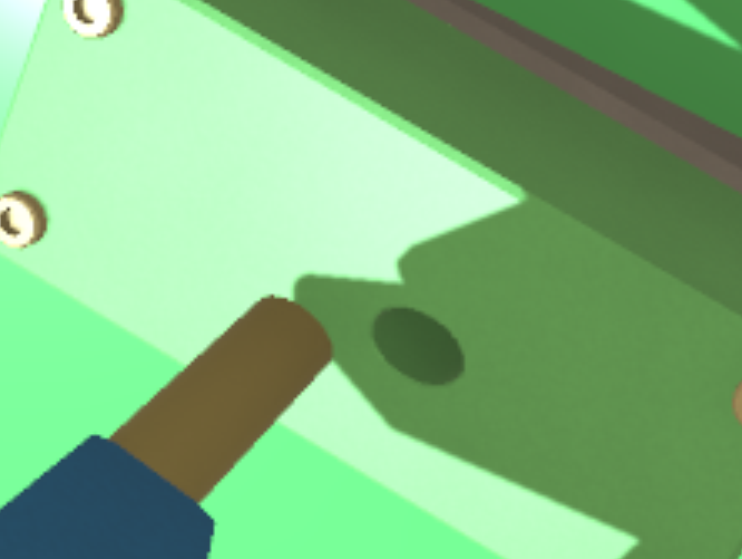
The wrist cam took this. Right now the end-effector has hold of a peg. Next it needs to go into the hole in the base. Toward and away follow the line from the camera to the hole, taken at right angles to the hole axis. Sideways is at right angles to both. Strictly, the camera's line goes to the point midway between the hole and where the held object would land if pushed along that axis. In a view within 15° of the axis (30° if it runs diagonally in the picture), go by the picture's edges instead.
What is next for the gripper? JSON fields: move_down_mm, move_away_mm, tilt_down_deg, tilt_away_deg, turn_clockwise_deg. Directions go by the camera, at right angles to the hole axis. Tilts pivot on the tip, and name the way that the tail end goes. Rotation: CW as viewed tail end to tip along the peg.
{"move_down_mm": 7.9, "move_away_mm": -6.7, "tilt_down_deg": -7, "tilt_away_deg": -5, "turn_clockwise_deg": -16}
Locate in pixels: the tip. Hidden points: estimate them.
(296, 329)
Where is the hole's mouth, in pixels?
(416, 347)
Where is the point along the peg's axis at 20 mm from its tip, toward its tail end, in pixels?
(189, 436)
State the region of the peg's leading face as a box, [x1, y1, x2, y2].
[263, 298, 330, 359]
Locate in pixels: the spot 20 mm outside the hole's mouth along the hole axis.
(322, 421)
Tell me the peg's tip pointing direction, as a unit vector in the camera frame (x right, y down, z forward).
[0.23, -0.43, 0.87]
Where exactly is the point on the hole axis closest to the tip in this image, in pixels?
(398, 361)
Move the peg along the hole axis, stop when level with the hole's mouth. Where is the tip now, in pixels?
(316, 316)
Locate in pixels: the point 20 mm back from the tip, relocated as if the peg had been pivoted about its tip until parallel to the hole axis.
(183, 402)
